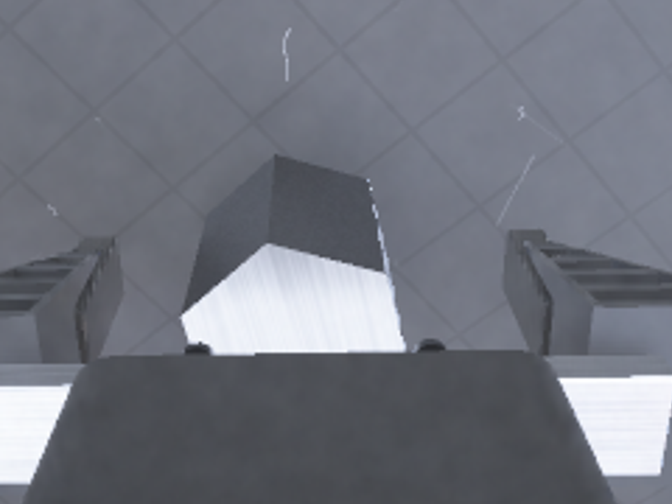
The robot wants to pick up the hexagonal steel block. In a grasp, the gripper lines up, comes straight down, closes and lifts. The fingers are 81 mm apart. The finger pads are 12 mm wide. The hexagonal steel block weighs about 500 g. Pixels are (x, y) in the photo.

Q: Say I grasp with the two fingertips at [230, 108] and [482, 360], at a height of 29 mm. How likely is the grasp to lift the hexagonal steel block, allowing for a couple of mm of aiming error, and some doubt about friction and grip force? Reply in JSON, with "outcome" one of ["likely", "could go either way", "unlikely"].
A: {"outcome": "unlikely"}
